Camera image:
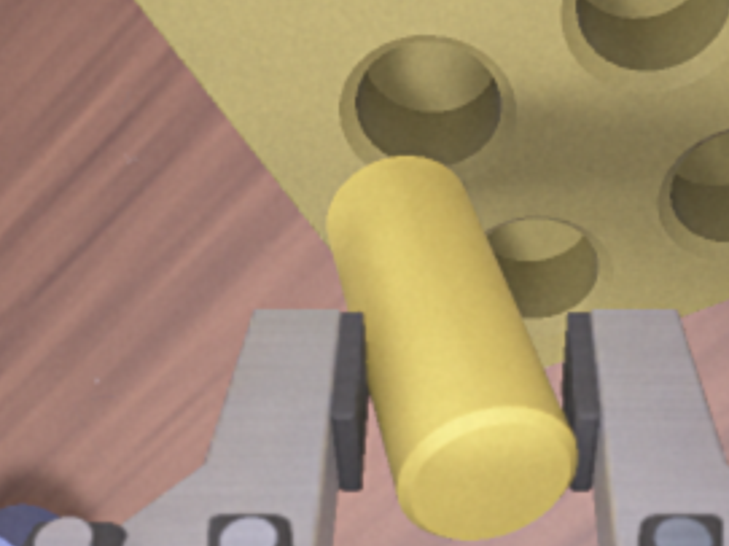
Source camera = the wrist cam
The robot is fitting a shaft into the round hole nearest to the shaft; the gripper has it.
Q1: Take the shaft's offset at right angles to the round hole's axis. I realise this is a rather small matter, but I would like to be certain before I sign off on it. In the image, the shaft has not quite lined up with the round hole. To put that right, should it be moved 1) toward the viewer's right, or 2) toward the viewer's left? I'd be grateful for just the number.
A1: 1
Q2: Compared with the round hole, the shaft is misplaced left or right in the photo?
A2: Left
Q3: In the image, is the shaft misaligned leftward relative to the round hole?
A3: Yes
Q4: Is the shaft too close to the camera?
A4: No.
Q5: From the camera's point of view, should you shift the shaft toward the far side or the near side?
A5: The near side
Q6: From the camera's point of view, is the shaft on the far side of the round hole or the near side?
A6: The far side
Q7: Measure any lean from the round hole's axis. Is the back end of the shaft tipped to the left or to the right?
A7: right
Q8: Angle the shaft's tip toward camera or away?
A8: toward
